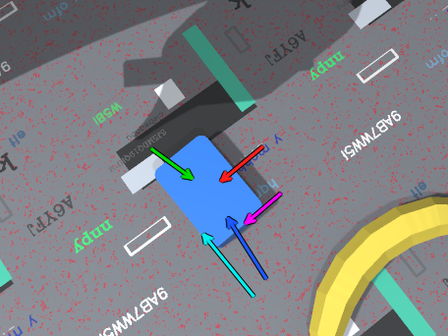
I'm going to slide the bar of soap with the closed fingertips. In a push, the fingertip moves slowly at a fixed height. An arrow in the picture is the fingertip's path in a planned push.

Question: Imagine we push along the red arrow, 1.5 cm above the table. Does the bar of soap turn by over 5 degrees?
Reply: No.
